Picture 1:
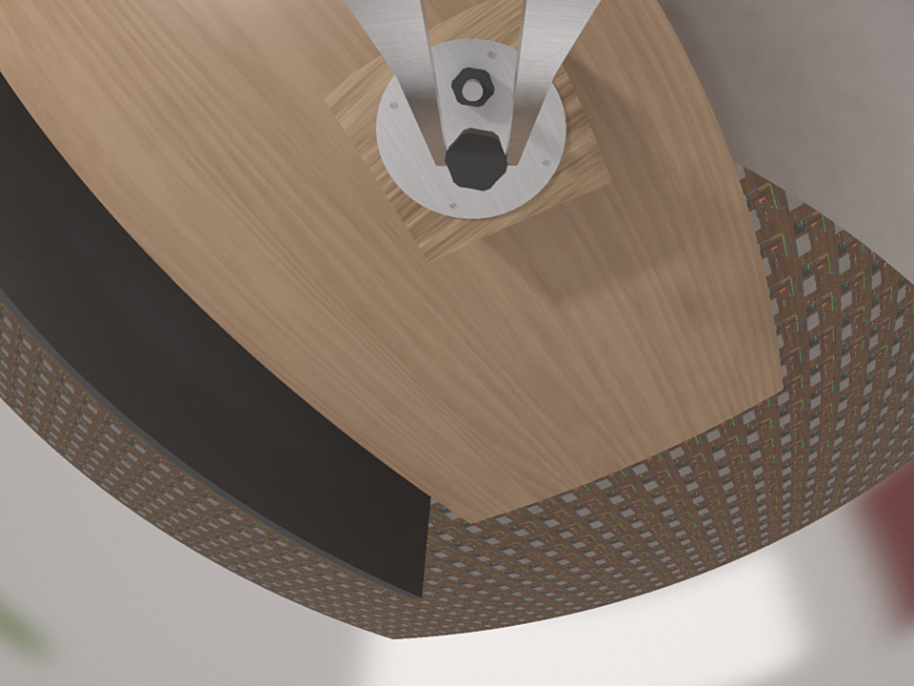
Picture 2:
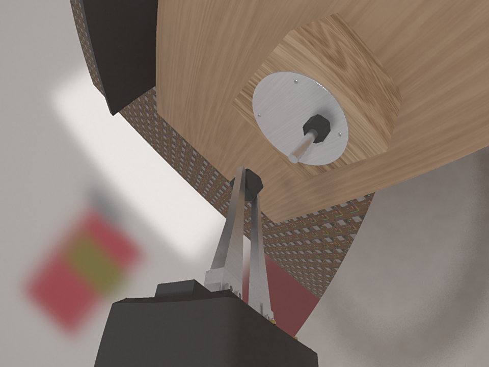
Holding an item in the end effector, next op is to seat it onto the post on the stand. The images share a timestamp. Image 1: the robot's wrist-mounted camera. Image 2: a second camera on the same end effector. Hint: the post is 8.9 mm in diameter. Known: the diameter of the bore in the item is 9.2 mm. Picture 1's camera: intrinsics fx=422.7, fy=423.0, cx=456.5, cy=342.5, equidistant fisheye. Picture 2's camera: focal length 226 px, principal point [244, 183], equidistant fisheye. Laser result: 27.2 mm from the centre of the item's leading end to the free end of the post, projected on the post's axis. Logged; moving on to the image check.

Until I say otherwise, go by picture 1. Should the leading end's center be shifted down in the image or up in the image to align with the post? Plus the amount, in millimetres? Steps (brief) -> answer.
Leading end at [477, 154], post at [472, 91]
Gap along the axis ≈ 27.2 mm
Pushed straight on, it lands at [476, 142]
Its miss has a component of 50.9 px down in the image
Scale that way ≈ 2.16 px/mm
Offset = 50.9 / 2.16 = 23.6 mm
Answer: Up, 23.6 mm

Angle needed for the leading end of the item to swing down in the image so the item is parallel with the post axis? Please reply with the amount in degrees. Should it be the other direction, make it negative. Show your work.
Leading end at [477, 154]
10 mm back along its center line: [476, 159]
If it were straight, that would be at [477, 160]
The difference has a component of 0.5 px up in the image
At about 2.58 px/mm, that's 0.5 / 2.58 = 0.2 mm
Its tail end leans asin(0.2 / 10) = 1° that way, so its leading end points down in the image
Answer: -1
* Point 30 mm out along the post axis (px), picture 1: [472, 96]
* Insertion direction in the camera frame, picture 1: [0.04, -0.61, 0.79]
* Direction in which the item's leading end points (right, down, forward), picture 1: [0.06, -0.60, 0.80]
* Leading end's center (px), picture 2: [252, 178]
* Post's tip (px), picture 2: [292, 158]
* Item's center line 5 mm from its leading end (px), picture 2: [248, 183]
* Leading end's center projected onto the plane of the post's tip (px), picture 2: [271, 157]
